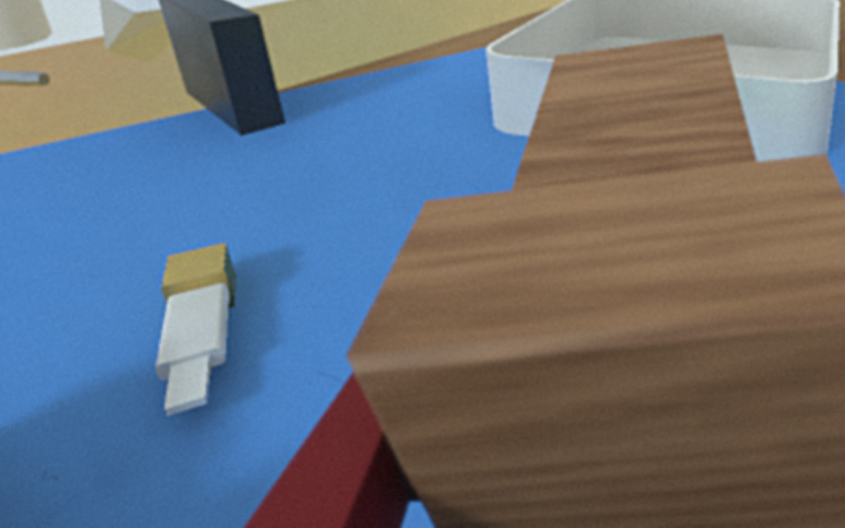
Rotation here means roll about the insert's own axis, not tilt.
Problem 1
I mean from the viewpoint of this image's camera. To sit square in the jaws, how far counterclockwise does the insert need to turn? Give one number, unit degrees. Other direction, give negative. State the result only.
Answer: -7.9

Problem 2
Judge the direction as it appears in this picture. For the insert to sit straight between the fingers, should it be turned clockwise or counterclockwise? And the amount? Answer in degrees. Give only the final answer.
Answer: clockwise, 7.9°

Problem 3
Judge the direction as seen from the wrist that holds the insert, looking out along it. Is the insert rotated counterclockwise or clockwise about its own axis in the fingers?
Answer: counterclockwise

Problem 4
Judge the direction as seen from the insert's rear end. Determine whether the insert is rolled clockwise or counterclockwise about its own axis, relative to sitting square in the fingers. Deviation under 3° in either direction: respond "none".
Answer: counterclockwise
